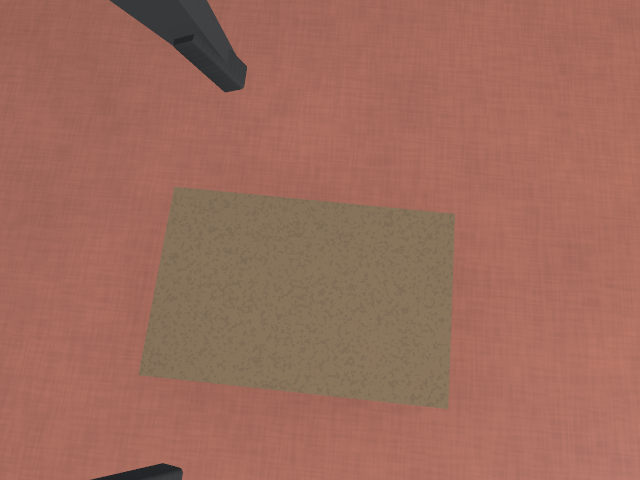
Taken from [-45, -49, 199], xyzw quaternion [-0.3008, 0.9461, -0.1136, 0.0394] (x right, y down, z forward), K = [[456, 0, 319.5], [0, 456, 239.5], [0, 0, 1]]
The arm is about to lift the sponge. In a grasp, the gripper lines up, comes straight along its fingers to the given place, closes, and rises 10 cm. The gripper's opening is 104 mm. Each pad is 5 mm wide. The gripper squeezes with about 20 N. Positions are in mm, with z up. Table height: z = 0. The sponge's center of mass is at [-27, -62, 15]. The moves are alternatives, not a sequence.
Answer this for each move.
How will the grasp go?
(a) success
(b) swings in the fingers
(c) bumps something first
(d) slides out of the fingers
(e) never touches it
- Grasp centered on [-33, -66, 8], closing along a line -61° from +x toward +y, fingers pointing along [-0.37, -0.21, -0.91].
a
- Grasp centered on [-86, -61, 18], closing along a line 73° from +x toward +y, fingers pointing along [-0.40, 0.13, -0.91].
d
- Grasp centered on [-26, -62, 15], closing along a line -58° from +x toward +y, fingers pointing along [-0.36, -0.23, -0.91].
a
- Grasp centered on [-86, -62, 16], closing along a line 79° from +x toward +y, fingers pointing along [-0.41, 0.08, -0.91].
d
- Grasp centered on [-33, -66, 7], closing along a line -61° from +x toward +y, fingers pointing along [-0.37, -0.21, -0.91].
a
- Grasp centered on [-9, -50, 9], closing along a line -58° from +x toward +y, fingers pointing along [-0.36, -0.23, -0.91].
a
